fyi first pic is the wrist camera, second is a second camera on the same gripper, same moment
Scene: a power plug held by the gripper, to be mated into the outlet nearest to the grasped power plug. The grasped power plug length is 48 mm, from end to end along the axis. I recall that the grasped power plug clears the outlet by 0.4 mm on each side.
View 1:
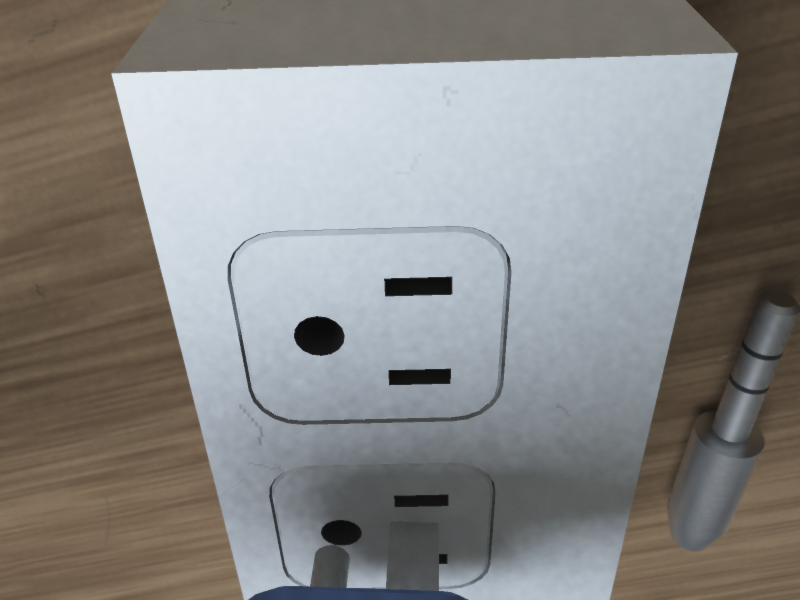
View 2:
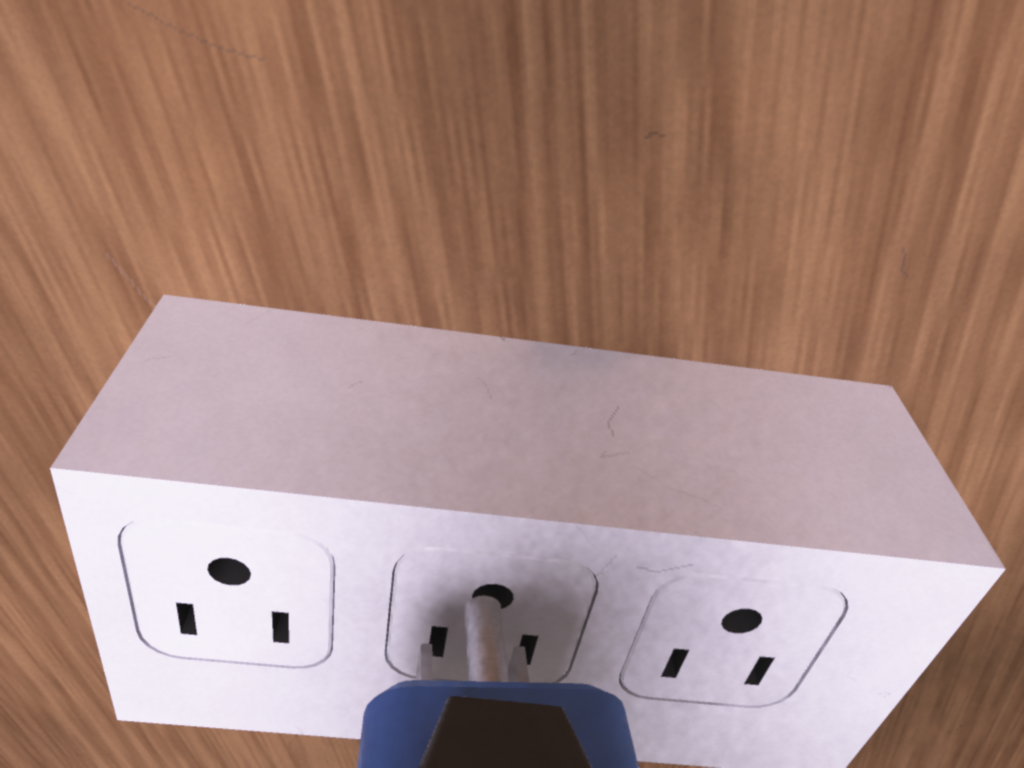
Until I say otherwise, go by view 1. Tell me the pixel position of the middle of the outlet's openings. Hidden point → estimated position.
[384, 532]

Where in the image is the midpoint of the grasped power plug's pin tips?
[375, 556]

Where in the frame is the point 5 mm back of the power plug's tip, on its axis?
[373, 586]

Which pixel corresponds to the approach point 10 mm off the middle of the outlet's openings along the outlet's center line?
[383, 596]

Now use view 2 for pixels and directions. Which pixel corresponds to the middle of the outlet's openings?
[487, 624]

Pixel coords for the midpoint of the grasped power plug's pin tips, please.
[475, 633]

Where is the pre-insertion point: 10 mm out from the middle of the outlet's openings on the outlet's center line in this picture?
[485, 689]

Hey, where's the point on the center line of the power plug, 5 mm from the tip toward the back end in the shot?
[477, 665]

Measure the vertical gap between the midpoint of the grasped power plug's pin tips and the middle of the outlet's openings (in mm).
3

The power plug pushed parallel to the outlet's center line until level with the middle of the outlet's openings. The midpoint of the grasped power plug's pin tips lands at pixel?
[475, 617]

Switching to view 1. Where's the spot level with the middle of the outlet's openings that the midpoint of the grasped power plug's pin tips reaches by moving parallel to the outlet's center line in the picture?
[376, 539]

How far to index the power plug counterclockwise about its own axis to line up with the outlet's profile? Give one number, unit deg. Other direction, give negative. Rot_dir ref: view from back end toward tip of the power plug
1.4

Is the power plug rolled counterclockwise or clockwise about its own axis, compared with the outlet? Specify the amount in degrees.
1.4° clockwise

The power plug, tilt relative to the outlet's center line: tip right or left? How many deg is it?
2.7° right

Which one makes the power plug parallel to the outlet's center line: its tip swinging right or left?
Left

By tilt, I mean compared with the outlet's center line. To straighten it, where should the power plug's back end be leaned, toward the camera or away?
It should be leaned away from the camera.

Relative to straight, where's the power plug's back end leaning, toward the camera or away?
It's leaning toward the camera.

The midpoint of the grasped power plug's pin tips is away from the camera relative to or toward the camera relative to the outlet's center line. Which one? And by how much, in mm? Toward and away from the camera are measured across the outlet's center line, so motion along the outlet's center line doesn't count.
2 mm away

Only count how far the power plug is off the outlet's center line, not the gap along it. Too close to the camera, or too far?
Too far.

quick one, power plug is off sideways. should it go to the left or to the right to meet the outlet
to the right
